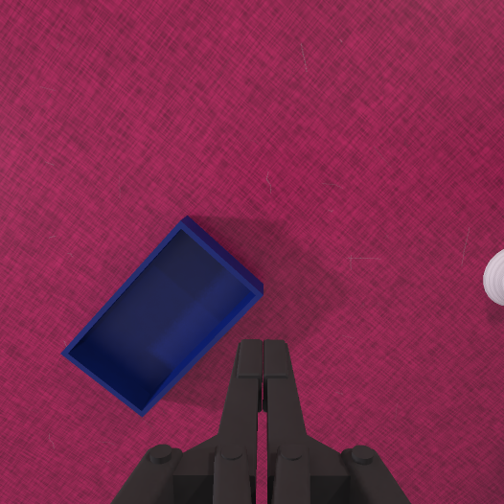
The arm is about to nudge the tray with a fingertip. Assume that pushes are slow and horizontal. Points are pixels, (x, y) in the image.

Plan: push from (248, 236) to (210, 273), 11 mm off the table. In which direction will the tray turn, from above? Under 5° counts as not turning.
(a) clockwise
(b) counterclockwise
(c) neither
c
